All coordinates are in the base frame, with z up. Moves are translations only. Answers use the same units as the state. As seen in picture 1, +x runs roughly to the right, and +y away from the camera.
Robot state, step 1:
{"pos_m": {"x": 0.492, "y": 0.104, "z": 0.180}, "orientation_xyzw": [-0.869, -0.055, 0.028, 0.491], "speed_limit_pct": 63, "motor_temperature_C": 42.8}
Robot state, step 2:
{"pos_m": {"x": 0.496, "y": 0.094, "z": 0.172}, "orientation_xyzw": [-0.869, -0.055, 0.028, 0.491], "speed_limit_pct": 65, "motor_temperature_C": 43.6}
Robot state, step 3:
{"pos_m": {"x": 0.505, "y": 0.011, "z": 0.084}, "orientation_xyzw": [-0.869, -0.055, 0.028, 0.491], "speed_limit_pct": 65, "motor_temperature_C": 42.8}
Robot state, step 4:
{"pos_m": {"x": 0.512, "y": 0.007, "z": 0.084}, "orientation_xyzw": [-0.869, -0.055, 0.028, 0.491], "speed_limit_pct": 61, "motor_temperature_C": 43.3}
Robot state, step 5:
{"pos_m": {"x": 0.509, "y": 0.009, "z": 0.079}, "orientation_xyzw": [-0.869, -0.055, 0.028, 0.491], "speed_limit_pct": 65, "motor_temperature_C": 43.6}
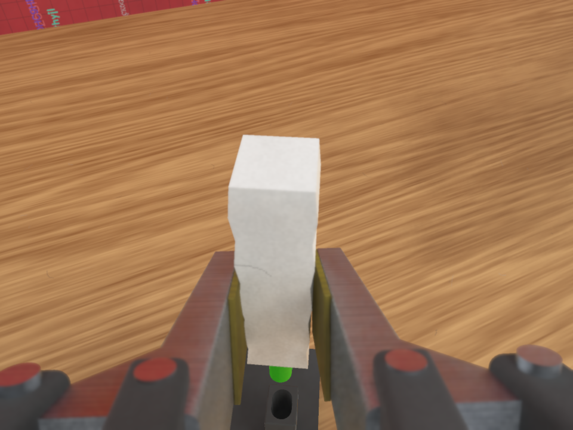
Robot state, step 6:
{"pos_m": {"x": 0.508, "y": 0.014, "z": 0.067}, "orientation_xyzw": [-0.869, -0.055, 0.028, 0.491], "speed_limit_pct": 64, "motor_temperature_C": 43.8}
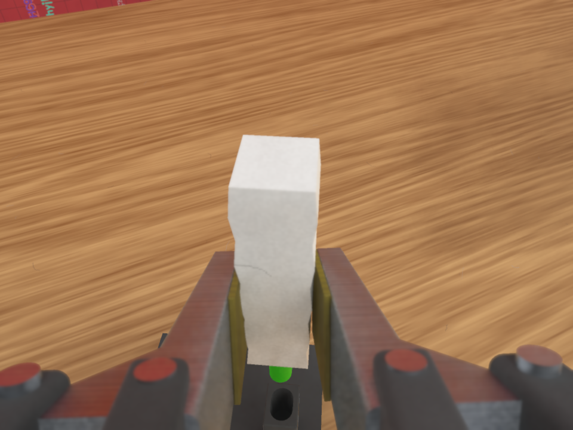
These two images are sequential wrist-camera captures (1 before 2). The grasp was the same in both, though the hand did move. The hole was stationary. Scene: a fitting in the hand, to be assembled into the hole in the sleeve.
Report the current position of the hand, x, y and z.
{"x": 0.508, "y": 0.014, "z": 0.067}
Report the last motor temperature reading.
43.8 C
